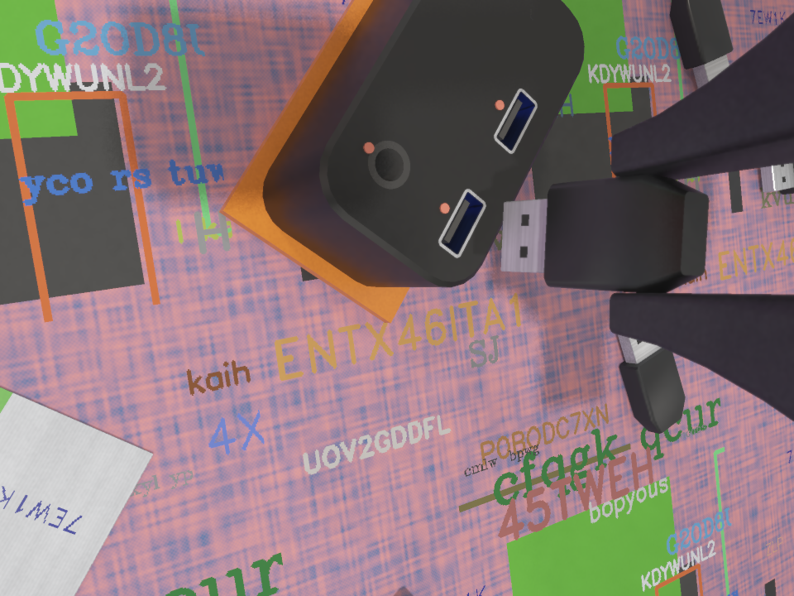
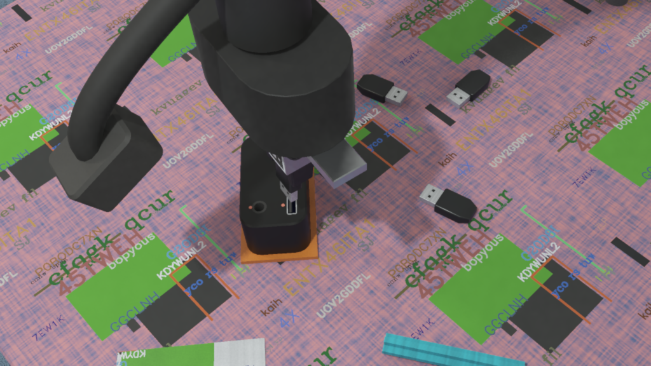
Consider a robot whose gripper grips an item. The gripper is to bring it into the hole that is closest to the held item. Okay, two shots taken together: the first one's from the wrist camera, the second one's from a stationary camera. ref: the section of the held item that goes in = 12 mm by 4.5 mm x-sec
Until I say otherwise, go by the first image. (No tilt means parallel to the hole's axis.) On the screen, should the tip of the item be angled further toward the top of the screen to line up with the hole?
No

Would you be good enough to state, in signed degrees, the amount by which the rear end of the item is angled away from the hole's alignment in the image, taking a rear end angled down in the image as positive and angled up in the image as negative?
+3°

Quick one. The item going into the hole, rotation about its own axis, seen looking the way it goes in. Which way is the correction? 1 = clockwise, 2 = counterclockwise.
1

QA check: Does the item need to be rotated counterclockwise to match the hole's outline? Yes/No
No

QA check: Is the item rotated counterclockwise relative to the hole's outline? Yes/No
Yes

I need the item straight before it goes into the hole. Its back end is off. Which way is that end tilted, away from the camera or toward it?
Away from the camera.

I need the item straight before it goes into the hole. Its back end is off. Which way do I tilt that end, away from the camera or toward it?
Toward the camera.

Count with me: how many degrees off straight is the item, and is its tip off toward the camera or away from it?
4 degrees, toward the camera.

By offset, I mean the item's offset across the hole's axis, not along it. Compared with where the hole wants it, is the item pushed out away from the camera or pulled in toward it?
Pulled in

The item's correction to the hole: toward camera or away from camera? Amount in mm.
Away from camera, 3.0 mm.

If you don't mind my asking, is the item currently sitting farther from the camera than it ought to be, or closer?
closer

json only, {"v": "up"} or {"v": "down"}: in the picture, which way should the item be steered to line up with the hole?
{"v": "up"}

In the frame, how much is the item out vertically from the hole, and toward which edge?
3.6 mm, toward the bottom edge
